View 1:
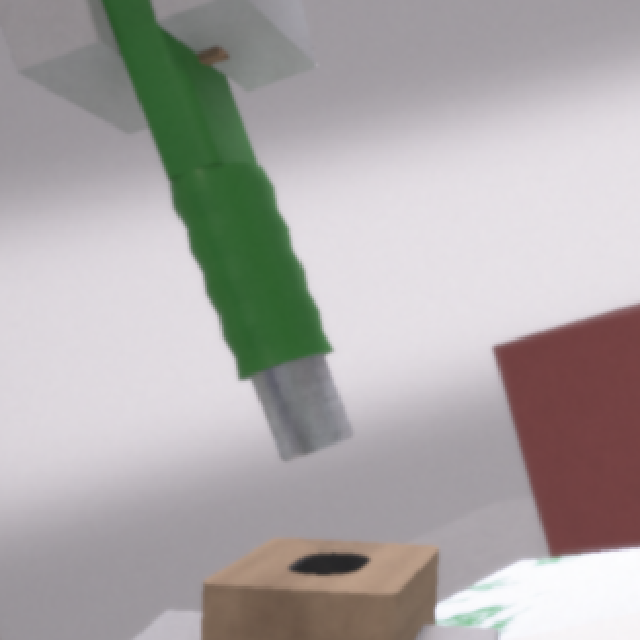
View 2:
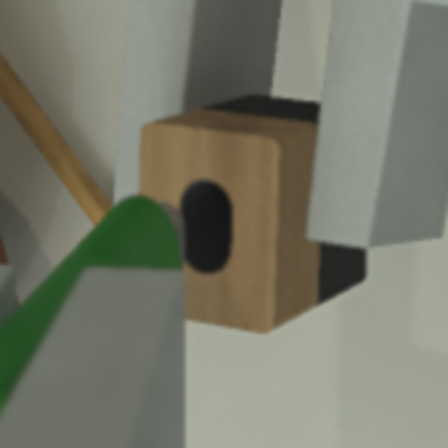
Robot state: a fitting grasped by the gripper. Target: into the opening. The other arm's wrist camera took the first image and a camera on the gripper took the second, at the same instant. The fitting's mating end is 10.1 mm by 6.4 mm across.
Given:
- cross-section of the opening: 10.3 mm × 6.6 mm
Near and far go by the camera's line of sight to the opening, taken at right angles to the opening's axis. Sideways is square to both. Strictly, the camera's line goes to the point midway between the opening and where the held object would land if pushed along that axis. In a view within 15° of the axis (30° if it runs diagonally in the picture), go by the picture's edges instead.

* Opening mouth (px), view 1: (330, 563)
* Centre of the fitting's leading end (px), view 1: (319, 449)
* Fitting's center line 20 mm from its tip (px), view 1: (249, 262)
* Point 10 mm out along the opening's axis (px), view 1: (334, 466)
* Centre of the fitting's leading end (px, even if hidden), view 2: (155, 245)
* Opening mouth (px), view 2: (205, 226)
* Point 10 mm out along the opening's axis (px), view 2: (154, 247)
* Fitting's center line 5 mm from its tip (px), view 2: (145, 258)
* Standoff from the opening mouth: 12 mm
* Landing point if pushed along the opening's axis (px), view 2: (216, 221)
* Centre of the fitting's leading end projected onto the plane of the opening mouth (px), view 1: (314, 564)
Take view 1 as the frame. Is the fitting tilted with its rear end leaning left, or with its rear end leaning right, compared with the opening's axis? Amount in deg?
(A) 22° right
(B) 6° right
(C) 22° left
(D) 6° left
C
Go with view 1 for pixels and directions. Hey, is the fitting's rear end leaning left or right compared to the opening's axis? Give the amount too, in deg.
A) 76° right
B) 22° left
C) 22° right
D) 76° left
B
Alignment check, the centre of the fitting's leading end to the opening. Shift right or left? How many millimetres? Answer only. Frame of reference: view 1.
2 mm right
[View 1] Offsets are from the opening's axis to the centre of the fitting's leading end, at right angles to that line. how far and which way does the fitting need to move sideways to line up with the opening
2 mm right
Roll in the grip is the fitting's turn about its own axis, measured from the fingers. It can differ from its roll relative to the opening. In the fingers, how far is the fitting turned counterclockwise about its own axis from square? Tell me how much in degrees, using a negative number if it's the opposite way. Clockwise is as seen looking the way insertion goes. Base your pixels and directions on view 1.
0
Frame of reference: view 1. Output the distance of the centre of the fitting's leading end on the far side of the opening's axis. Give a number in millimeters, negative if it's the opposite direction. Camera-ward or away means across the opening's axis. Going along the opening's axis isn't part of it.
0
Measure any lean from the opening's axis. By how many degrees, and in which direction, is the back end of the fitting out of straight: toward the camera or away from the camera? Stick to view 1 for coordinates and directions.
7°, away from the camera
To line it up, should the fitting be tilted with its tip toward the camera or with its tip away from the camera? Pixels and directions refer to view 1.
Tilt it 7° with its tip away from the camera.
